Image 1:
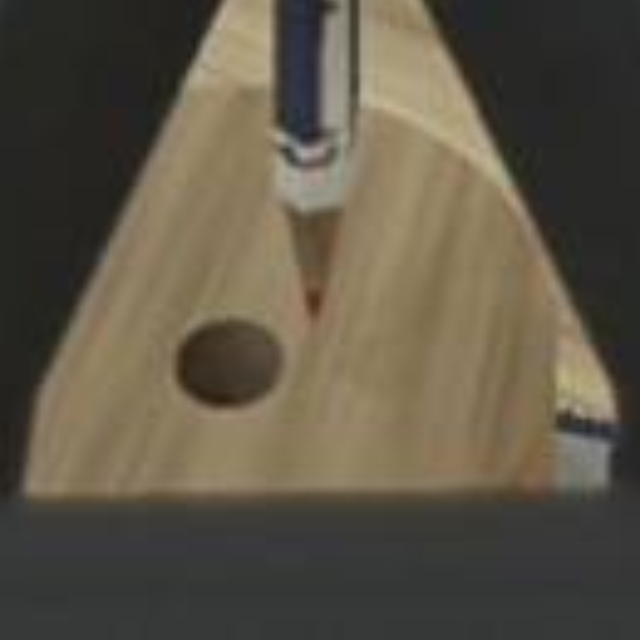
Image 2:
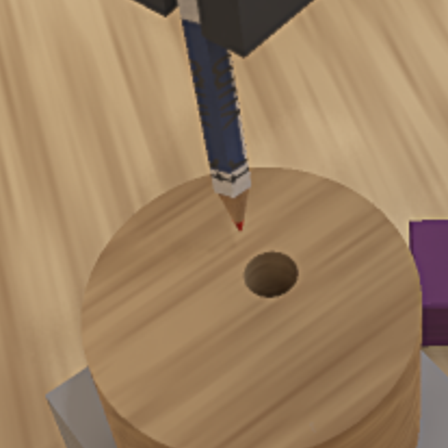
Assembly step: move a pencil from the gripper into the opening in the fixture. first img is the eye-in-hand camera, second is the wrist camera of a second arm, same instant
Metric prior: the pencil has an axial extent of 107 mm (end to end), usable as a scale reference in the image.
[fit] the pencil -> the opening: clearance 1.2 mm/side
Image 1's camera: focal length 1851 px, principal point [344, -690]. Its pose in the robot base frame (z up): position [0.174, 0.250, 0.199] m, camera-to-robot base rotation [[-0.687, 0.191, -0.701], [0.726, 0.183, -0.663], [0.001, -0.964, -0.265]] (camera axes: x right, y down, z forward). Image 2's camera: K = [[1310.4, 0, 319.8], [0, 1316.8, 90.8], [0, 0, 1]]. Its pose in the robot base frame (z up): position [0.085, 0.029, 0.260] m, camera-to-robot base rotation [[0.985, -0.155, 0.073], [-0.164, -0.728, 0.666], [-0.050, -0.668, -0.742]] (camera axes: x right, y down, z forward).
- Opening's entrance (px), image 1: [229, 362]
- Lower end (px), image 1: [313, 316]
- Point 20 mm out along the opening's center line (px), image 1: [225, 161]
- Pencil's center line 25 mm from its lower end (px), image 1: [316, 56]
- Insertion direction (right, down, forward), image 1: [0.00, 0.96, 0.26]
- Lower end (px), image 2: [240, 229]
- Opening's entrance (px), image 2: [270, 274]
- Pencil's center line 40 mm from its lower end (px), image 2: [212, 67]
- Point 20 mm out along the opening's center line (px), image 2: [261, 203]
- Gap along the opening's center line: 6 mm
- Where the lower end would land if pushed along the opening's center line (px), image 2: [243, 249]
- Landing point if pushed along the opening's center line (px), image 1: [313, 374]
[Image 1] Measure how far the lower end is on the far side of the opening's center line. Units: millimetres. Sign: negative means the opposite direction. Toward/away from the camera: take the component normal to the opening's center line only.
-2
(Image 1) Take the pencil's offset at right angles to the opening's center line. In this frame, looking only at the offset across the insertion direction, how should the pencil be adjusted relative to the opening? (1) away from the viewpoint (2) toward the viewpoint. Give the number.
1
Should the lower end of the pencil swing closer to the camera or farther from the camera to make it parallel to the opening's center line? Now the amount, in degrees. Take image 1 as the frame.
0 degrees
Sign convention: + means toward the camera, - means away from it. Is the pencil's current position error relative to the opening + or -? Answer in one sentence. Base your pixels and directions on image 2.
The error is -.
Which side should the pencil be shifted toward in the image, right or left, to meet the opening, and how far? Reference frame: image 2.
Right, 4 mm
